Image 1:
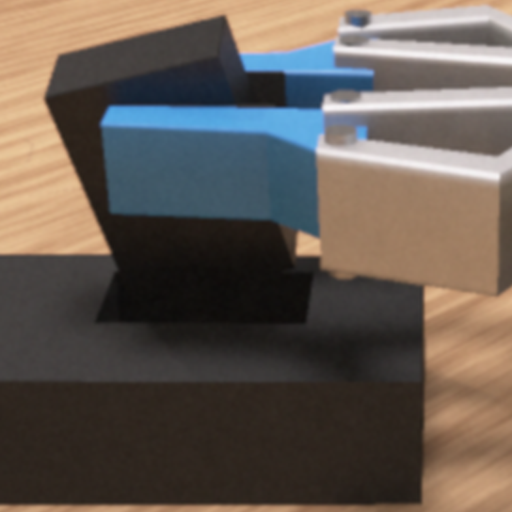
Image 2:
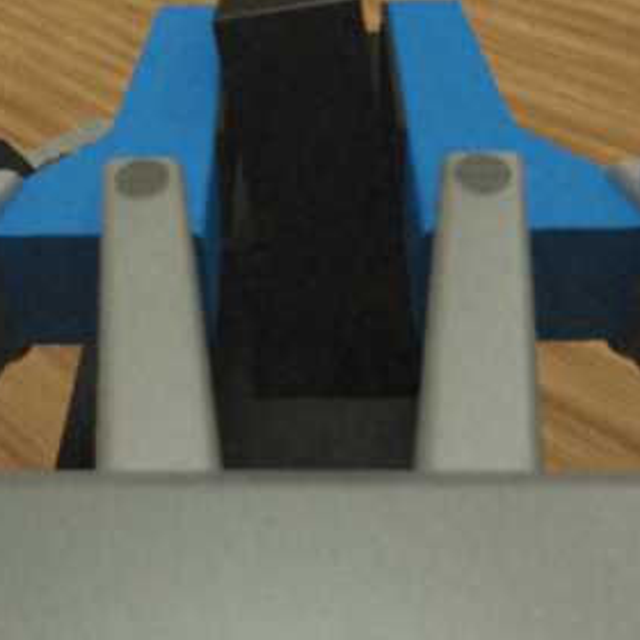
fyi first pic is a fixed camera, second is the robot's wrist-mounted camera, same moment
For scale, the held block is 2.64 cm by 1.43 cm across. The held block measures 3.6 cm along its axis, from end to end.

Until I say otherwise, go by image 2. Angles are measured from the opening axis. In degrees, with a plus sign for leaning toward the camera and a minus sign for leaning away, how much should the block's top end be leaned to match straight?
+14°

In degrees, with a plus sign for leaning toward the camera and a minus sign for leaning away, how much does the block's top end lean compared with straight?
-14°

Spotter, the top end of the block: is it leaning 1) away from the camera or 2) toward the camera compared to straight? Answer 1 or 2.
1

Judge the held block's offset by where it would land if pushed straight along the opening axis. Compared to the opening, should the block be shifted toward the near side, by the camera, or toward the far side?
Toward the far side, 2.0 mm.

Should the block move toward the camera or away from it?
away

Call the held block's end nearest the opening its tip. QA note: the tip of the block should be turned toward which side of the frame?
Left

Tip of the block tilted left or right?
Right

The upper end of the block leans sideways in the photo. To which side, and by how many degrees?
Left, 9°
